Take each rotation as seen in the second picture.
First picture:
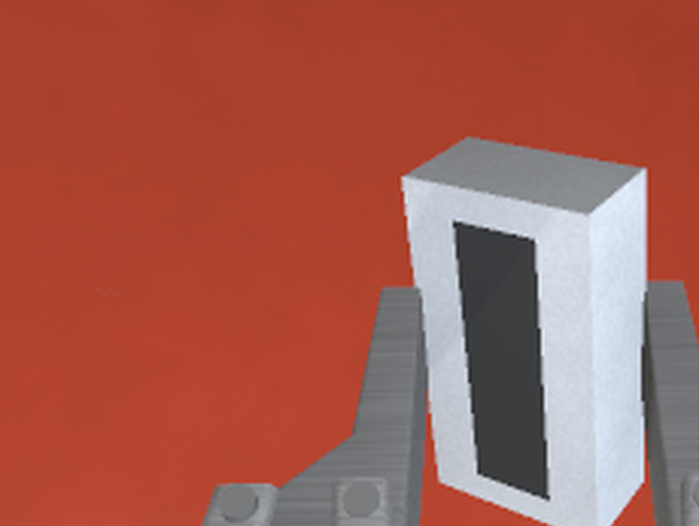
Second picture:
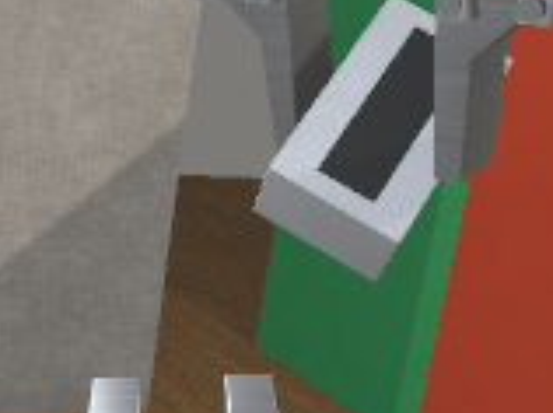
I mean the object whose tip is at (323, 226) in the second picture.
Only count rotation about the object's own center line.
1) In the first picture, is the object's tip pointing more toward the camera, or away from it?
toward
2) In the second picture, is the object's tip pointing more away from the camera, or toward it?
toward
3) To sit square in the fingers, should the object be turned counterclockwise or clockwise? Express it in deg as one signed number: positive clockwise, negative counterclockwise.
-32
